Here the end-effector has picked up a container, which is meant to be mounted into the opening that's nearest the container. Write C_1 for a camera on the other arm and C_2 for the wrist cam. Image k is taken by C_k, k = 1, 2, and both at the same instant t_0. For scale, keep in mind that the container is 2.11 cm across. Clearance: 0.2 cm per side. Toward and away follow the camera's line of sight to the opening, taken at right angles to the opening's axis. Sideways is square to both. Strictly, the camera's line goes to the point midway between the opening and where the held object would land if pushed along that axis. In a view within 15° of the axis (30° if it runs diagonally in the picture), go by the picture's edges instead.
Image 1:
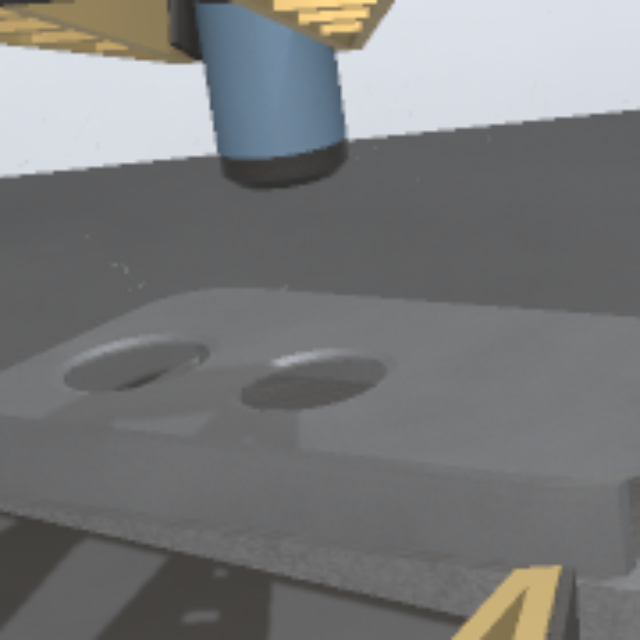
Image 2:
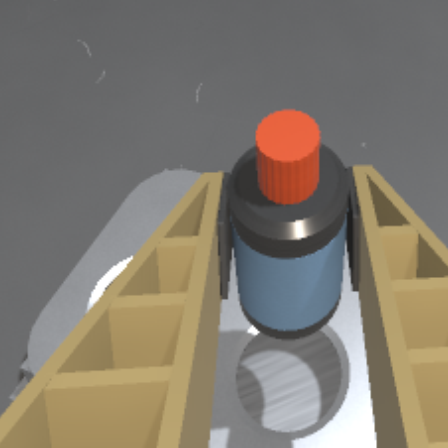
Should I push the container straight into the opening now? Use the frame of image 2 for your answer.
Yes. It's lined up and straight, so slide it straight in.
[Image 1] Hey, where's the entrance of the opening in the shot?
(313, 378)
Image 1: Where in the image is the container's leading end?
(287, 175)
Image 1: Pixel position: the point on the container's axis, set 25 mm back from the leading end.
(267, 34)
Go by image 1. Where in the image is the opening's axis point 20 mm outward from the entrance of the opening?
(297, 272)
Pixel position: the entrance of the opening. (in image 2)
(289, 372)
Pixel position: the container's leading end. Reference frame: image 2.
(290, 292)
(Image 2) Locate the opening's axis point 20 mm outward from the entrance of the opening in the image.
(288, 333)
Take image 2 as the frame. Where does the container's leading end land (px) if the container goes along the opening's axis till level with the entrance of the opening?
(291, 370)
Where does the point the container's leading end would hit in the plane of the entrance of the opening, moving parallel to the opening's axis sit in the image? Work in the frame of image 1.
(317, 376)
